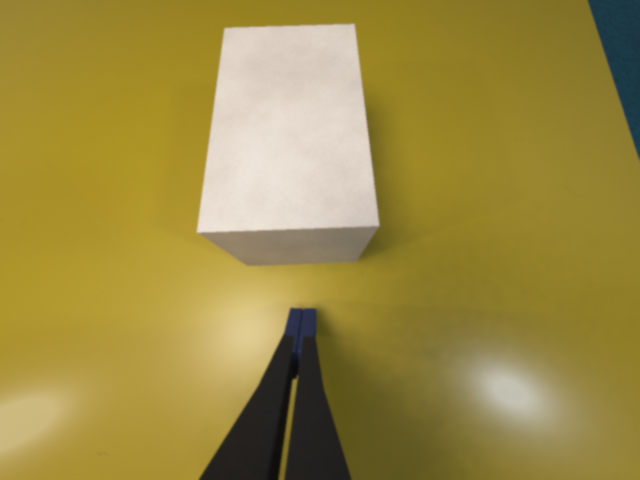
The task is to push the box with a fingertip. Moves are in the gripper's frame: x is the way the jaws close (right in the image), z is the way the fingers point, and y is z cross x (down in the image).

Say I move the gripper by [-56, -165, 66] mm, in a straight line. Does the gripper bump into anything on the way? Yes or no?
Yes

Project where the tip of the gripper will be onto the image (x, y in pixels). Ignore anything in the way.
[222, 28]

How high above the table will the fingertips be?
45 mm
